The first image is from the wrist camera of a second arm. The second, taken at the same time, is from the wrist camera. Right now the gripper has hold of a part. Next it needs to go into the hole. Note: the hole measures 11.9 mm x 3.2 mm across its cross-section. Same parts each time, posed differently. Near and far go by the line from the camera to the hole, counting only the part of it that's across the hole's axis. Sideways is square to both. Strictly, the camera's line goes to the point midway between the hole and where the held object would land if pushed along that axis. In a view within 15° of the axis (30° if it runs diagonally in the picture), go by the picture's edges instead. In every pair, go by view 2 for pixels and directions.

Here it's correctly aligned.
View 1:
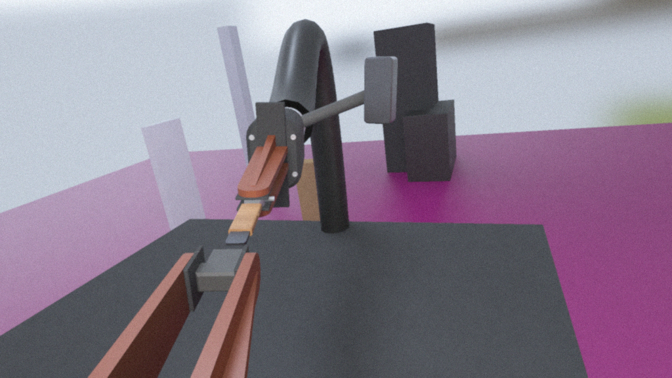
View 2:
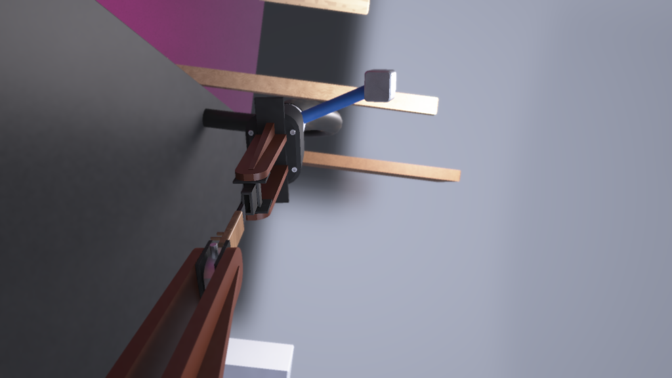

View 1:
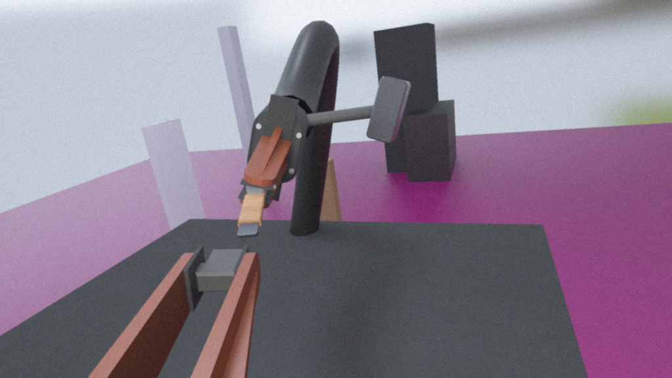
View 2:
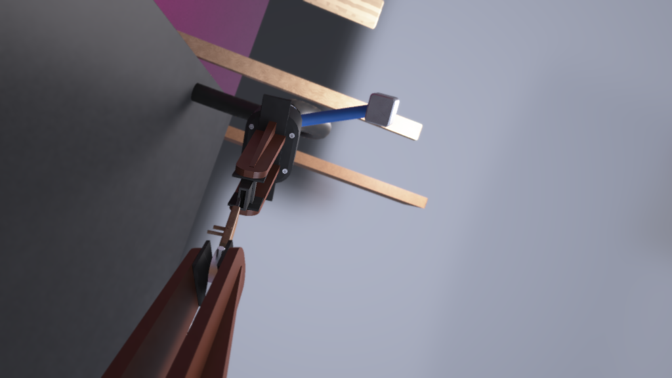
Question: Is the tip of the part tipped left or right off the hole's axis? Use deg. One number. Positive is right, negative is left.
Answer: -5
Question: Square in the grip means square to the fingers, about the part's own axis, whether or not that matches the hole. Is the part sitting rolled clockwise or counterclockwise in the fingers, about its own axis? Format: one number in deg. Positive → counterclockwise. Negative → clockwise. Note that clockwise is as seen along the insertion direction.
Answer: -16
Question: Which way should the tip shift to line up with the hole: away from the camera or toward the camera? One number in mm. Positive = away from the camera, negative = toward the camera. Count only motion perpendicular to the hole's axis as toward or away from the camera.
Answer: 5
